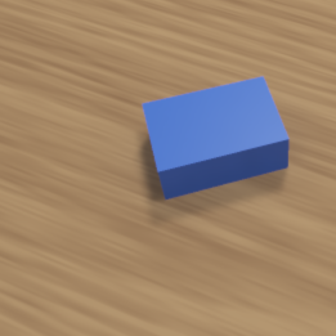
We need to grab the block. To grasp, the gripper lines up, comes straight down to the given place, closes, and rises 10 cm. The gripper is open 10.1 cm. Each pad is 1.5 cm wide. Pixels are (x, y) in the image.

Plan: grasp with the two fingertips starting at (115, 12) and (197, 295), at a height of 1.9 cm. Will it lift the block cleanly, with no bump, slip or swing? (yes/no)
no
